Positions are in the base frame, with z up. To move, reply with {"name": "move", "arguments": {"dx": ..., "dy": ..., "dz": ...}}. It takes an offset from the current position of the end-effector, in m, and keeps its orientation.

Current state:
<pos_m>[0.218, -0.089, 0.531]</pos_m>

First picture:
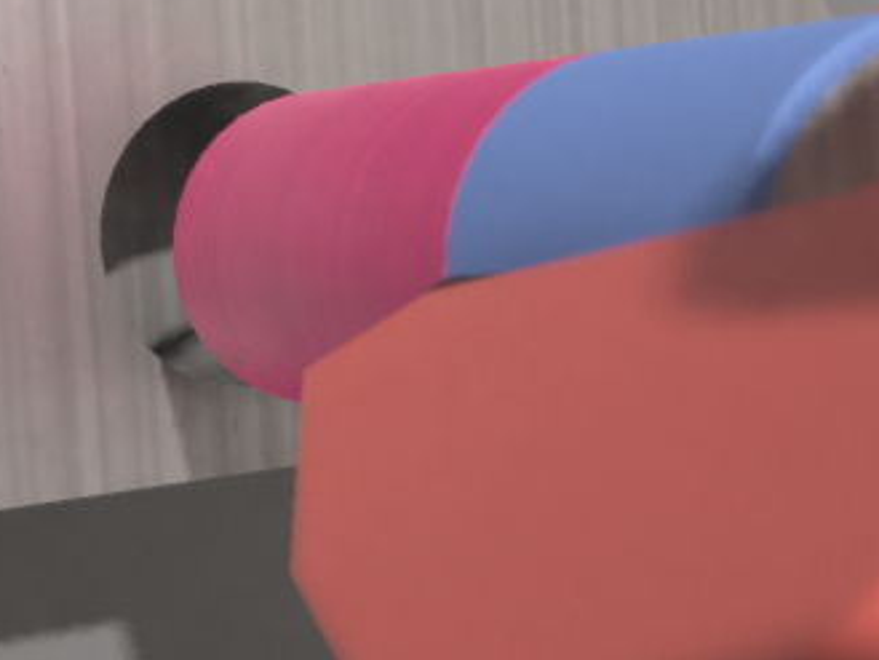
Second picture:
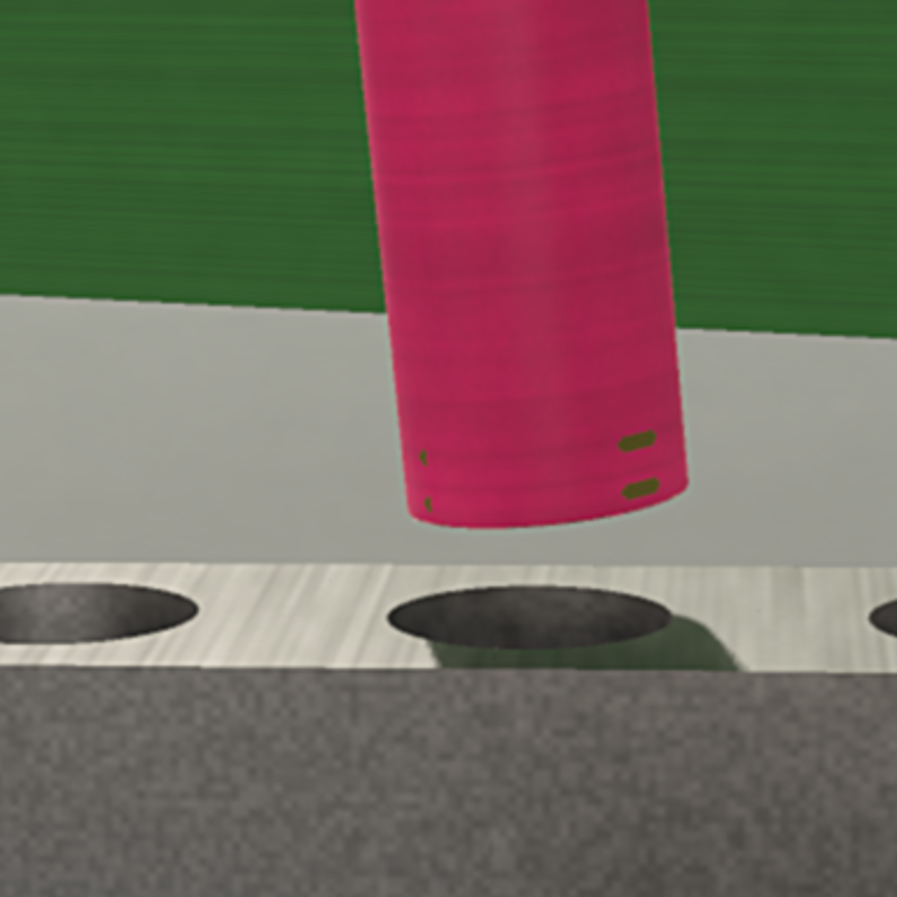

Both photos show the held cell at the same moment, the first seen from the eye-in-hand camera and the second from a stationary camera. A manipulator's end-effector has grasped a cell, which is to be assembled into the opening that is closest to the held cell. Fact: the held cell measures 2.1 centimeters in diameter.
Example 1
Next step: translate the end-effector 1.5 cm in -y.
{"name": "move", "arguments": {"dx": 0.000, "dy": -0.015, "dz": 0.000}}
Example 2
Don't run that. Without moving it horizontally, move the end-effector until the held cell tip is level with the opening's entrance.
{"name": "move", "arguments": {"dx": 0.000, "dy": 0.000, "dz": -0.009}}
